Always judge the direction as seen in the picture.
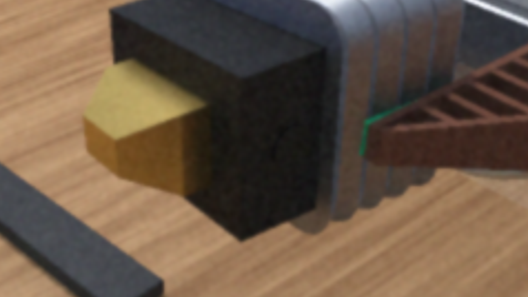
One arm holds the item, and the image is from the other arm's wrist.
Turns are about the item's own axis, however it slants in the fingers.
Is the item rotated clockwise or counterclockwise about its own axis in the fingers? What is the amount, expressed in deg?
Counterclockwise, 5°
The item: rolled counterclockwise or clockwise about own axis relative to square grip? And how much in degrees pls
Counterclockwise, 5°
